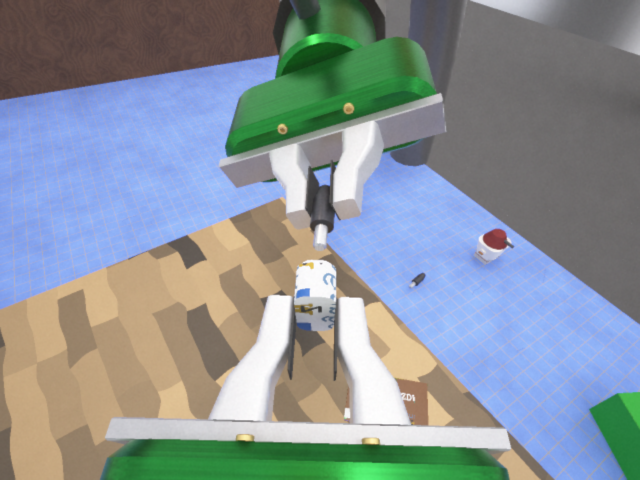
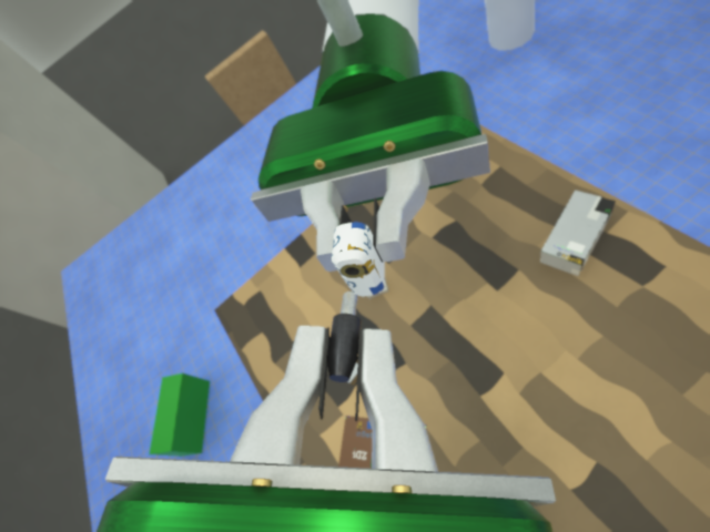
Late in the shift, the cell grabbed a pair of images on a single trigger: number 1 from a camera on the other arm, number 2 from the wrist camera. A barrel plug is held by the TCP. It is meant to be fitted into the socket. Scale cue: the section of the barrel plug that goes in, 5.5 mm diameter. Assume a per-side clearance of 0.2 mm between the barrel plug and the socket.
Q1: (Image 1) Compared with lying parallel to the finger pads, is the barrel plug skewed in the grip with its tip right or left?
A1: Left
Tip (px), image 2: (350, 294)
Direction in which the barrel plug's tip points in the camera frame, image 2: [0.10, -0.81, 0.57]
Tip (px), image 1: (319, 248)

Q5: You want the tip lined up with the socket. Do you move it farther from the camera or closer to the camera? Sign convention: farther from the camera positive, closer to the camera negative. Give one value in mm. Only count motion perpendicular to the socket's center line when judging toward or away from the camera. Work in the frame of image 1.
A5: 0.1
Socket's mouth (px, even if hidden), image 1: (318, 270)
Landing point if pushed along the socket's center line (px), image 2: (352, 271)

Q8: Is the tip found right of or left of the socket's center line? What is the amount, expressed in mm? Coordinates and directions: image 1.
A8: 0.1 mm left
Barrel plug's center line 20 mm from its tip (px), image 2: (344, 343)
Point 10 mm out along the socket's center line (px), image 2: (350, 293)

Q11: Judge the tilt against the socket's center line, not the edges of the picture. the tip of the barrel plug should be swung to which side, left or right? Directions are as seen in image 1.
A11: right

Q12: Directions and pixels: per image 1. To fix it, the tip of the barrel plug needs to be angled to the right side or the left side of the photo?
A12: It needs to be angled to the right side.
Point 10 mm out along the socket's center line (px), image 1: (319, 249)
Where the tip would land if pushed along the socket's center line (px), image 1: (318, 270)
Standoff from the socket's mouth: 10.5 mm
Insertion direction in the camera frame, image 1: [-0.02, 0.82, -0.58]
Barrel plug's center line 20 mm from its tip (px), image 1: (323, 210)
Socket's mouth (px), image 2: (352, 271)
